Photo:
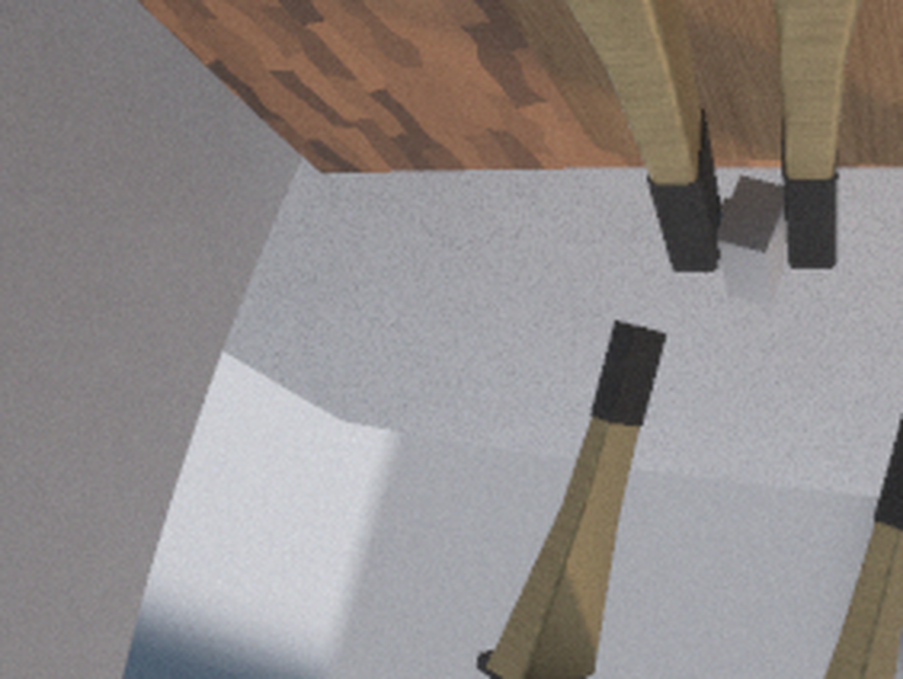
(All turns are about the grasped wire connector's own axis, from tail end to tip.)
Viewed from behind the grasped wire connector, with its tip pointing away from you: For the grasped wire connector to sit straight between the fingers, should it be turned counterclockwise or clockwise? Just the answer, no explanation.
counterclockwise
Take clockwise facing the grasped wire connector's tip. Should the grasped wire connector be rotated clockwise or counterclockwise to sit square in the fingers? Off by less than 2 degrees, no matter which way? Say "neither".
clockwise
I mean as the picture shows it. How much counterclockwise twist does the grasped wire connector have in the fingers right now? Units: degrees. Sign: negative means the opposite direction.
-18.2
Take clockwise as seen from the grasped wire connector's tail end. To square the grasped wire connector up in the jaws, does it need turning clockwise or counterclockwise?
counterclockwise
